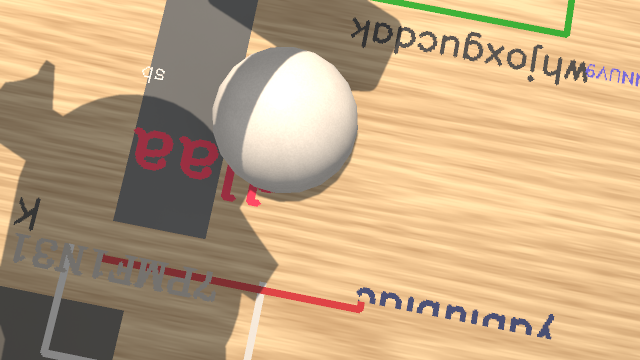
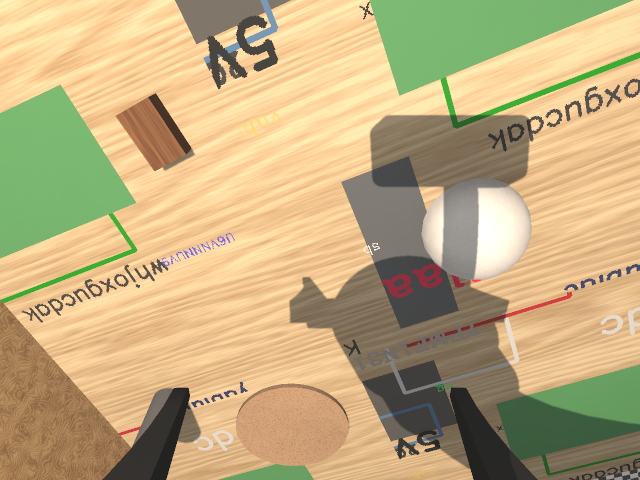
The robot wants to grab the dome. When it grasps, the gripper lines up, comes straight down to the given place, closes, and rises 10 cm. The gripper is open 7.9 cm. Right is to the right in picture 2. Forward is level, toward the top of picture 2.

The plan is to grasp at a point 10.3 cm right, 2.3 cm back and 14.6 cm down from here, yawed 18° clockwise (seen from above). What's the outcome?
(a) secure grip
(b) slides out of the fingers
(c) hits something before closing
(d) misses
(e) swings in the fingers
b
